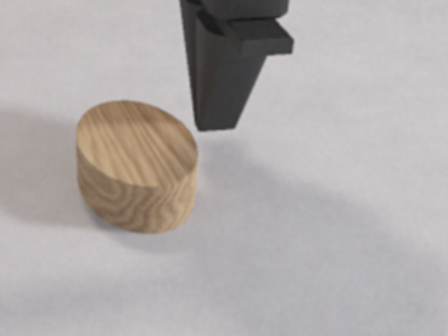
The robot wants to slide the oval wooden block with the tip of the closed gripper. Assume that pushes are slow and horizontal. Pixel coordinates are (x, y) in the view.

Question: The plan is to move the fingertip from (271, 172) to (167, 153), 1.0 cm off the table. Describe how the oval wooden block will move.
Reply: It slides, and turns counterclockwise by about 10° (seen from above).
